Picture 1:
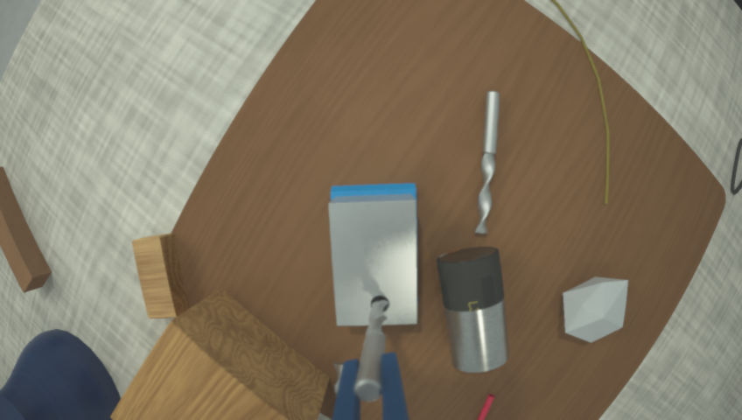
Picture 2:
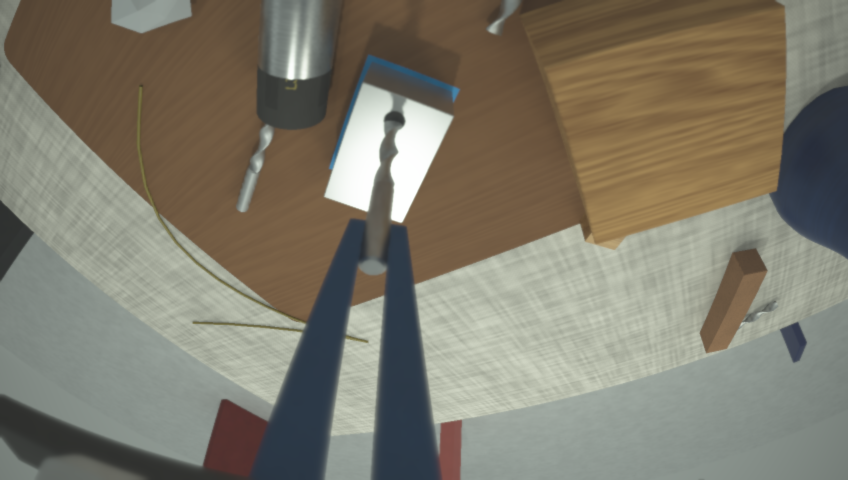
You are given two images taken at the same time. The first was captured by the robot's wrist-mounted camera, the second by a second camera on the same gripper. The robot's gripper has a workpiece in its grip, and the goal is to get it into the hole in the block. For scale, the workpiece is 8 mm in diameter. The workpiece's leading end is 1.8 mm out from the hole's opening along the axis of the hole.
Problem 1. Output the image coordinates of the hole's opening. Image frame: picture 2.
[394, 121]
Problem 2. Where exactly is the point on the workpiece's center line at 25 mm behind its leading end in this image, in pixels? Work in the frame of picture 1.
[377, 323]
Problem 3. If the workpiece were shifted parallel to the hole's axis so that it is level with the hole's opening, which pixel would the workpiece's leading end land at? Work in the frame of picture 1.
[379, 302]
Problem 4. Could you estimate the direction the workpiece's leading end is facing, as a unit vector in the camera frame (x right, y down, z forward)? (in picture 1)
[0.07, -0.09, 0.99]
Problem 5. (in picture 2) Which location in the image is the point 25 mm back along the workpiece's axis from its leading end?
[388, 158]
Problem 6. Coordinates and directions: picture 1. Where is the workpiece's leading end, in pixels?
[379, 303]
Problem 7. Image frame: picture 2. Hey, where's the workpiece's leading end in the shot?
[393, 124]
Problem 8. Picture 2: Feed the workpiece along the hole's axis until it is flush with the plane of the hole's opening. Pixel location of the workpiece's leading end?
[393, 122]
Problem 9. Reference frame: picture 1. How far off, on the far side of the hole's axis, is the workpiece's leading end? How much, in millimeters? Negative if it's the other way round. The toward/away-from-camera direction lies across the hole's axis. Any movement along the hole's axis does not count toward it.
-1
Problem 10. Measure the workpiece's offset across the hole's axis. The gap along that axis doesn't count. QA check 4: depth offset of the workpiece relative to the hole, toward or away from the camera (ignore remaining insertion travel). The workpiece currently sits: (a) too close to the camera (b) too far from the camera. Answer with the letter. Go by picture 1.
a
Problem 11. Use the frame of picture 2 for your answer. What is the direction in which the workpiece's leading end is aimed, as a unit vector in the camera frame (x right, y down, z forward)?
[0.02, -0.71, 0.71]
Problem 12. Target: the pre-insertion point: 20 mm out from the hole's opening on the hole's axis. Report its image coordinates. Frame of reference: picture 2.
[389, 143]
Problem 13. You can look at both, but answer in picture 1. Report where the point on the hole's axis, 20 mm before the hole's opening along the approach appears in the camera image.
[379, 321]
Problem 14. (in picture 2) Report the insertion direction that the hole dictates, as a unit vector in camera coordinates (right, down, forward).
[0.03, -0.66, 0.75]
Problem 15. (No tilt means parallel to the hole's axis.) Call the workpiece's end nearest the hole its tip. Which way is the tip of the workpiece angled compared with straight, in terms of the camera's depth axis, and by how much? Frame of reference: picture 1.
Away from the camera, 3.5°
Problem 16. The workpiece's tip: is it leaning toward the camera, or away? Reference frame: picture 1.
away
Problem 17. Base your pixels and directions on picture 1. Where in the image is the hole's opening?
[379, 304]
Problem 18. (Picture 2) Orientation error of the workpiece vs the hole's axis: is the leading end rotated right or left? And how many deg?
1.3° left
